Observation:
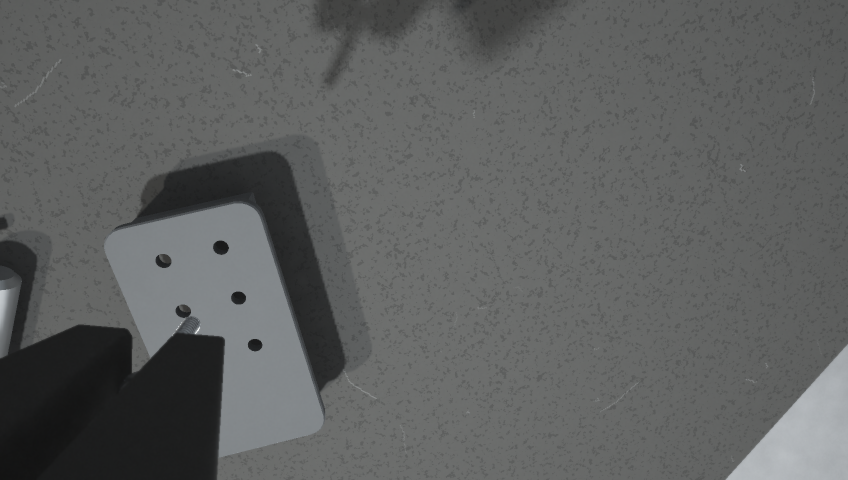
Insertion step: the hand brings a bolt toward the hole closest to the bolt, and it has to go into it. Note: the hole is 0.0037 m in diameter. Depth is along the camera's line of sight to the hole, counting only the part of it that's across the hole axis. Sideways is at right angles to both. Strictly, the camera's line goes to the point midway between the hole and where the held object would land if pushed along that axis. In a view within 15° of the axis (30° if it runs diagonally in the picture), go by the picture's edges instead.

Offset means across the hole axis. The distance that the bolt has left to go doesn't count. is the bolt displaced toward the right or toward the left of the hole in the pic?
toward the right
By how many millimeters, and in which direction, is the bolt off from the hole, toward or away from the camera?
3.4 mm toward the camera
